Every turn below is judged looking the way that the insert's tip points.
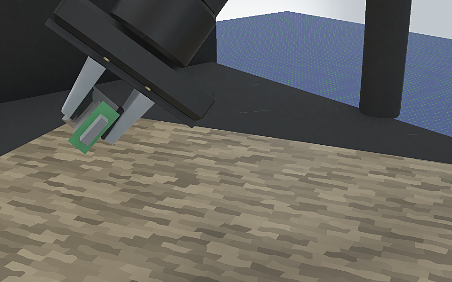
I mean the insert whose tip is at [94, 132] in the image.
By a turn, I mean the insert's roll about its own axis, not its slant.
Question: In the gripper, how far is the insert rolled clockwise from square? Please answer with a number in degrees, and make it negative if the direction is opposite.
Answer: -6

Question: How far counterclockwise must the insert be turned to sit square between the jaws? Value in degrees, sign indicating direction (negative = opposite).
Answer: -6
